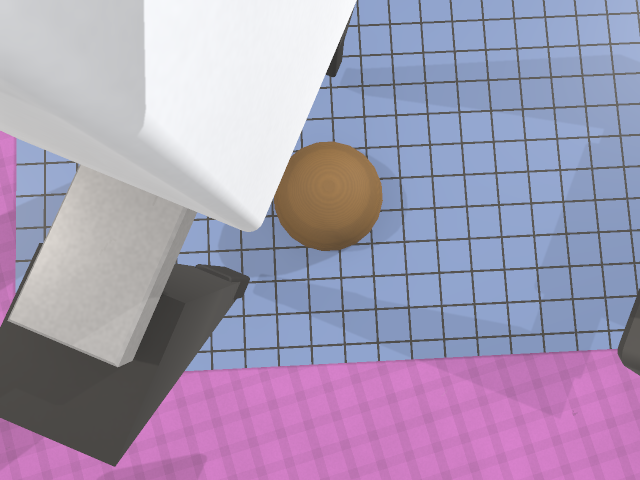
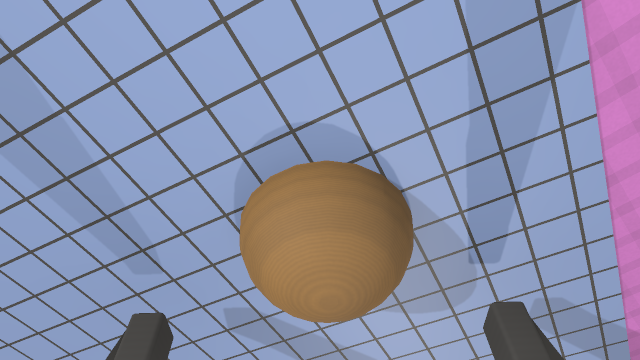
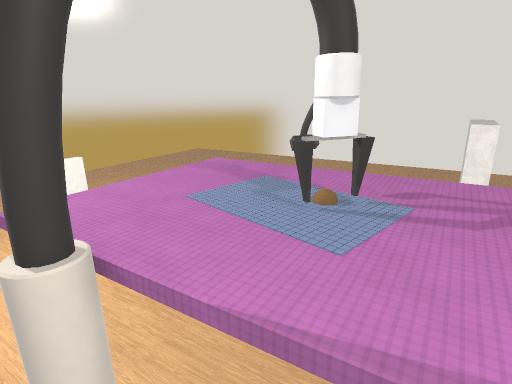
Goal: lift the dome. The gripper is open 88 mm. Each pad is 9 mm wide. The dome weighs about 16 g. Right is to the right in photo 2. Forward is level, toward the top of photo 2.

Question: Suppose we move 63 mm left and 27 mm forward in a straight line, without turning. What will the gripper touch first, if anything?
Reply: The dome
